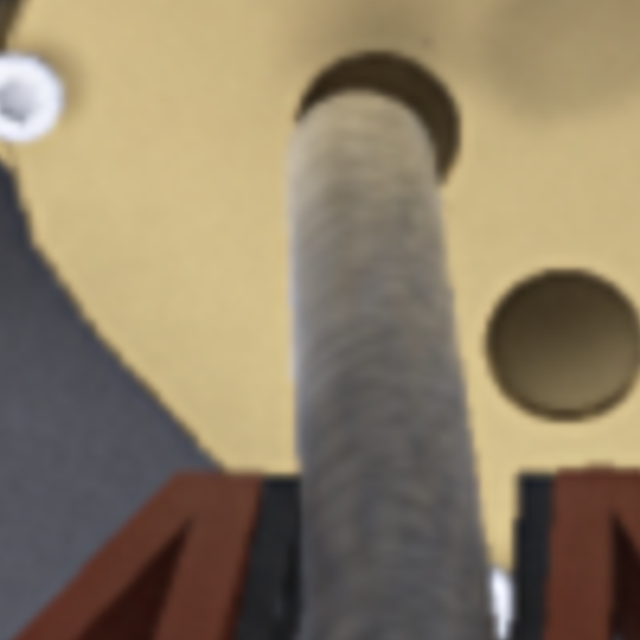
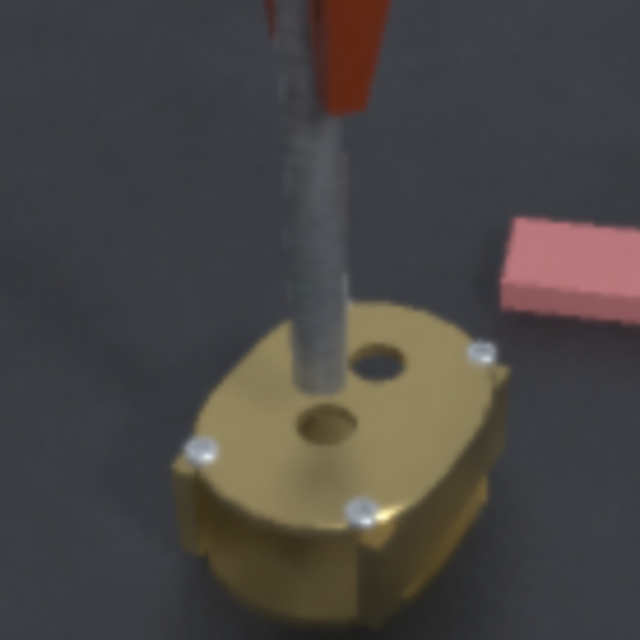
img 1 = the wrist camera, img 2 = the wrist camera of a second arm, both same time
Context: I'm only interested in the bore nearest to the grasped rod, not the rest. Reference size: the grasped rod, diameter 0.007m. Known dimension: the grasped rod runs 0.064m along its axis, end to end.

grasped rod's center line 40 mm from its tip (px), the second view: (310, 84)
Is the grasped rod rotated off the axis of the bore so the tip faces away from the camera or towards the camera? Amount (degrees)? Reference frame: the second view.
towards, 5°
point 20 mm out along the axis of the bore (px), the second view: (322, 301)
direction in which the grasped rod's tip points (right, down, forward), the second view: [-0.02, 0.80, 0.60]
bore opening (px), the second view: (326, 424)
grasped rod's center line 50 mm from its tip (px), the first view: (397, 588)
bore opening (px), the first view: (378, 133)
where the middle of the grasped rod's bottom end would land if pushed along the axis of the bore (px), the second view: (322, 428)
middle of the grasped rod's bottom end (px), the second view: (320, 380)
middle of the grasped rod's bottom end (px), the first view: (359, 165)
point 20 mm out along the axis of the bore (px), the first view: (355, 258)
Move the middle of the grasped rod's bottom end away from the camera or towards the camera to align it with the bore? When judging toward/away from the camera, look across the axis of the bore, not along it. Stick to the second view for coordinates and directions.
away
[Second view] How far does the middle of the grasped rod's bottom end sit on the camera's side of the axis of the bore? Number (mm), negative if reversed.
0.7
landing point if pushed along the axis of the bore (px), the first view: (368, 118)
